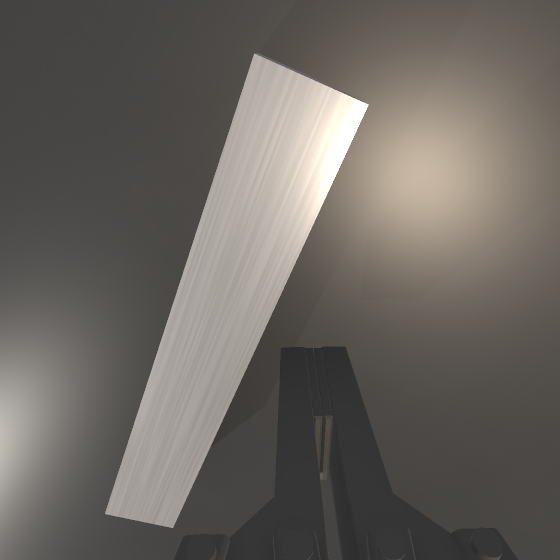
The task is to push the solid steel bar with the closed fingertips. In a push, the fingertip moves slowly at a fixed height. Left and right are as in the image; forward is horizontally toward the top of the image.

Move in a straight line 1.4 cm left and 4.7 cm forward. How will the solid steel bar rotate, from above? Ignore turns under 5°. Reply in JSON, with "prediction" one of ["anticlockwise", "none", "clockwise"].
{"prediction": "anticlockwise"}

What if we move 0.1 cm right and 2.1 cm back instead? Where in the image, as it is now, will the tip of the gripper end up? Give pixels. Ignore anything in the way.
(314, 428)
